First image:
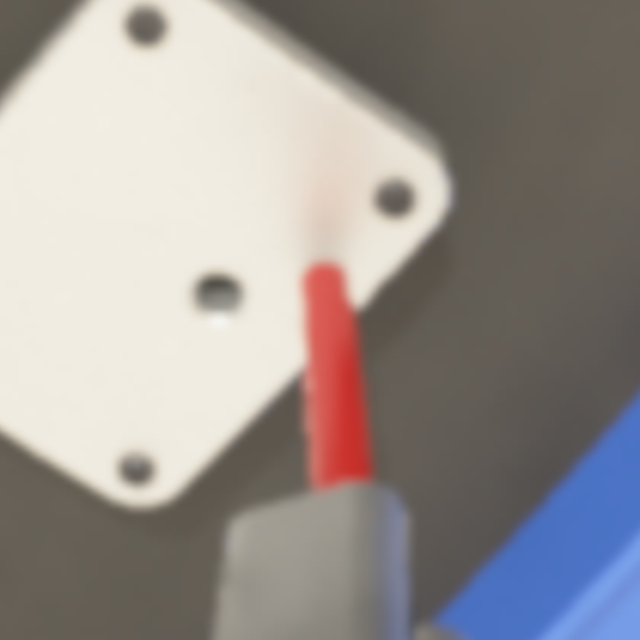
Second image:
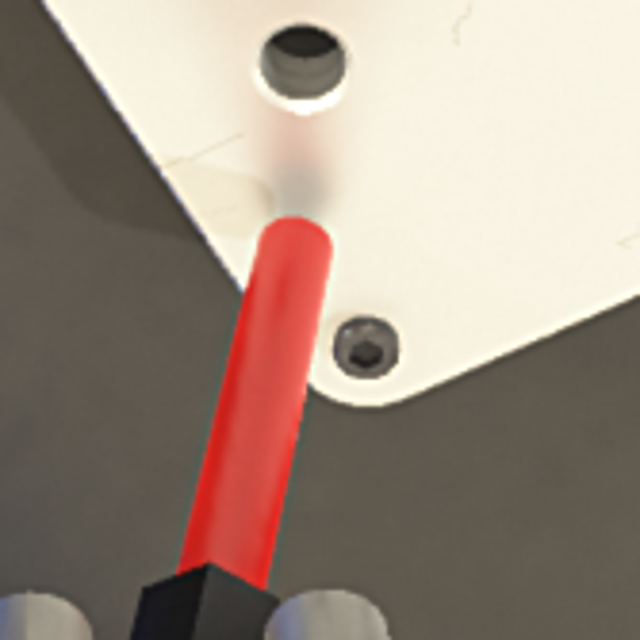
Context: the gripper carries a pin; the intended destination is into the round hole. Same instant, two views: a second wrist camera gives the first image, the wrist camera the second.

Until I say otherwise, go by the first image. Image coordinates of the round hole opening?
[217, 296]

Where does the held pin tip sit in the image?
[324, 280]

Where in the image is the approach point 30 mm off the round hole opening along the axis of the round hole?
[203, 463]

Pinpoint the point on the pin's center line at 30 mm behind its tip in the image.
[341, 470]

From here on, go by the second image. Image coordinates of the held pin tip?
[295, 249]

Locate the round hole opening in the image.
[302, 67]

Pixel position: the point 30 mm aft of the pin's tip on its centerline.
[233, 526]

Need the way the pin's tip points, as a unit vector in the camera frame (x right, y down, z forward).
[0.15, -0.55, 0.82]

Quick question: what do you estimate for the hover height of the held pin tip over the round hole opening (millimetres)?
3 mm

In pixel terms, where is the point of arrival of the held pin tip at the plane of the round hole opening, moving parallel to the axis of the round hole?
[297, 221]

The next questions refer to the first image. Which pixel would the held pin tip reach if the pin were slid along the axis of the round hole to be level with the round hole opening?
[324, 264]

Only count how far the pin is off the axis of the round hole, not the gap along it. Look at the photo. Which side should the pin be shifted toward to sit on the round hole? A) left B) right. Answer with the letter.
A

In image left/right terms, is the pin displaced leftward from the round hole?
No

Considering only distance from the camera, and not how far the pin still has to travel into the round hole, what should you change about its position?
Move it farther from the camera

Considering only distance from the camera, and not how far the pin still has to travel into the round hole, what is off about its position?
It is too close to the camera

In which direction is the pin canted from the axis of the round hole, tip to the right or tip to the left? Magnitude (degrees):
left, 2°

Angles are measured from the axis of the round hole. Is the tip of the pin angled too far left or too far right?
Too far left

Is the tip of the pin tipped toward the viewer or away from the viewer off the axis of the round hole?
toward

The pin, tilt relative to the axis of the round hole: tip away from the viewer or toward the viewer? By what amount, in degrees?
toward, 4°

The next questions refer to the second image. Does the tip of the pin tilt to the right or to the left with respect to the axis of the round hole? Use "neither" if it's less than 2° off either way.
right

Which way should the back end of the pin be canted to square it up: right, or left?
It should be canted right.
